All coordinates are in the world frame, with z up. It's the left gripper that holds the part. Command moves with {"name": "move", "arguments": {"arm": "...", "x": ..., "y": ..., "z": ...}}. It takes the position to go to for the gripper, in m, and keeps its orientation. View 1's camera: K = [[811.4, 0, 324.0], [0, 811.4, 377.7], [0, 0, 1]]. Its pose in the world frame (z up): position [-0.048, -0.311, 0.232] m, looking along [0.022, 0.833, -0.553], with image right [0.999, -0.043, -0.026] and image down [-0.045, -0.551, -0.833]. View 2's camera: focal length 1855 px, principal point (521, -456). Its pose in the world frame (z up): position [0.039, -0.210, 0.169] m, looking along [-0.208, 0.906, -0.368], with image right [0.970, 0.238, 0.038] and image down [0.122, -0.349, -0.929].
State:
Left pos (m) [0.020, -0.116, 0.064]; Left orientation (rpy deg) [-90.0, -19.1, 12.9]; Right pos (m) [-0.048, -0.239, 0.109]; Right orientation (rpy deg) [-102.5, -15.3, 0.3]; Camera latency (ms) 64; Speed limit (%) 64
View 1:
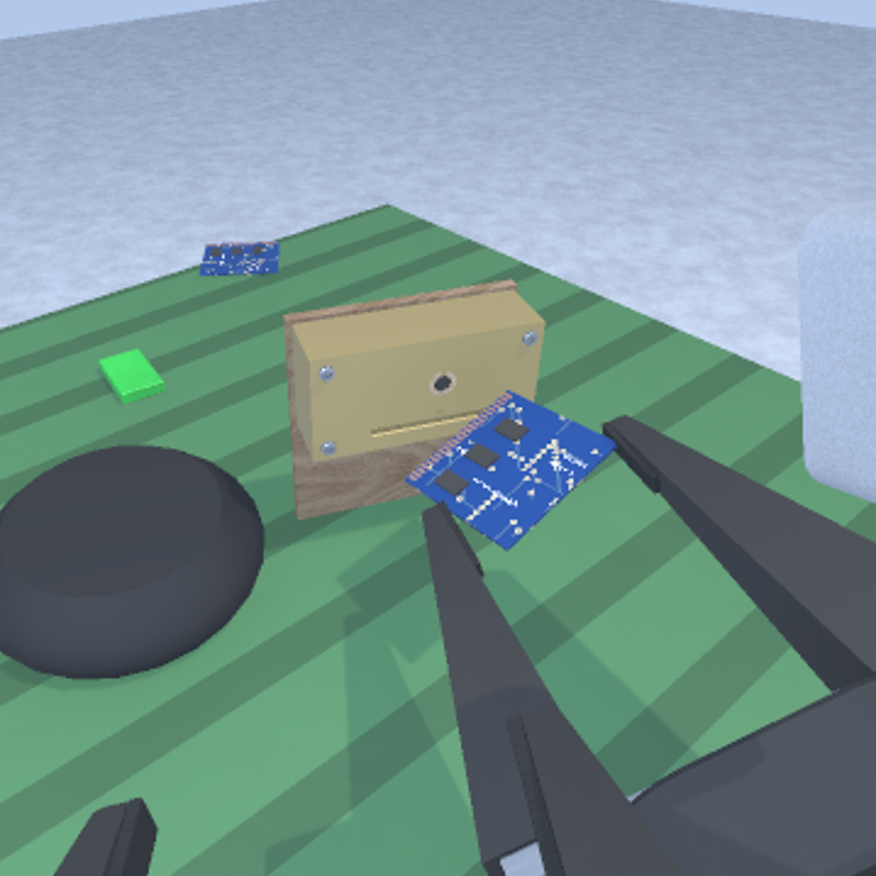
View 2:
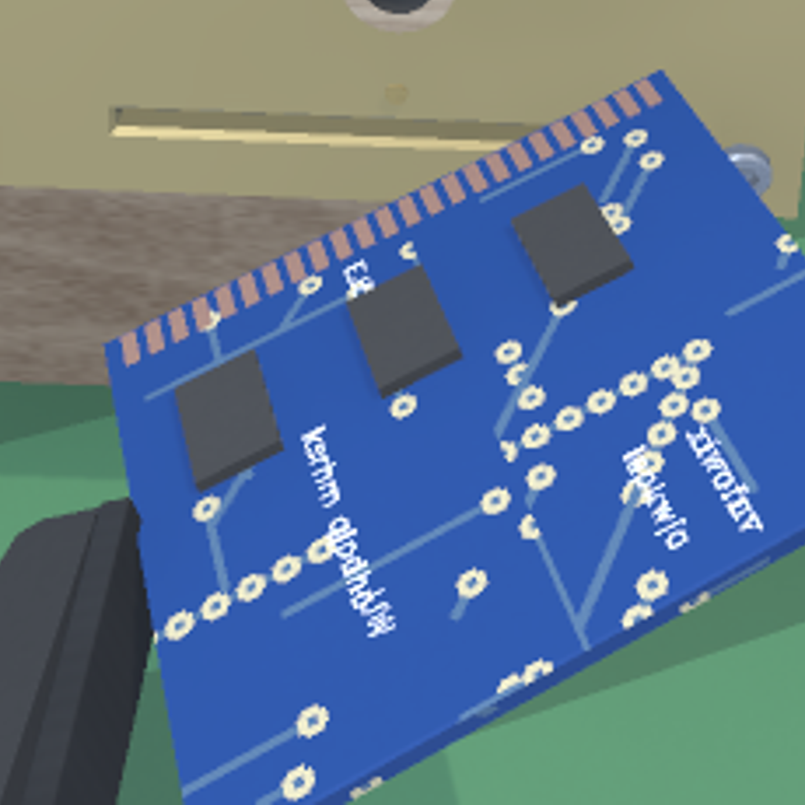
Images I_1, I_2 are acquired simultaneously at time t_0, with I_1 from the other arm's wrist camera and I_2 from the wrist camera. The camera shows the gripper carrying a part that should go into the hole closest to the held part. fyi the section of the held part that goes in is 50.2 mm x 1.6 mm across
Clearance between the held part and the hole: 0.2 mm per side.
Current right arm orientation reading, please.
[-102.5, -15.3, 0.3]

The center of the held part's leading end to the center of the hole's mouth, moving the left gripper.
{"name": "move", "arguments": {"arm": "left", "x": 0.016, "y": -0.103, "z": 0.061}}
